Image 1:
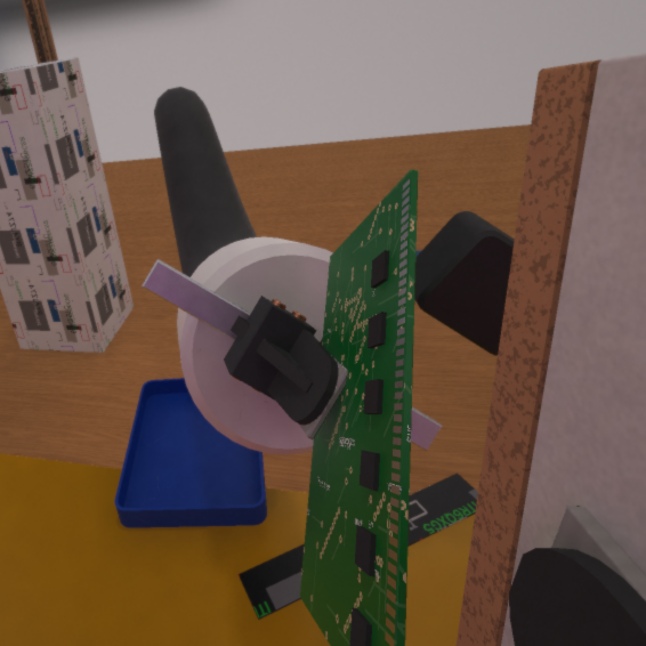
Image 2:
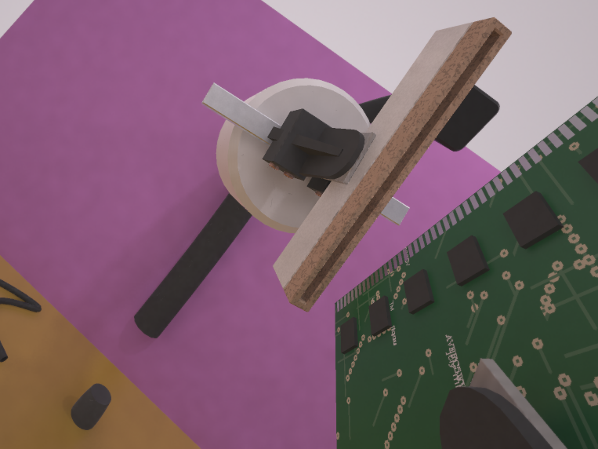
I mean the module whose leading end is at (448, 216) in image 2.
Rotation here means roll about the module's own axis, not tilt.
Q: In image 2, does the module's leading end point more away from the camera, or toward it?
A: Away
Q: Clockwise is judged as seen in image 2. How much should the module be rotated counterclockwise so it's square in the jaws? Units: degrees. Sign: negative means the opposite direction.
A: 17
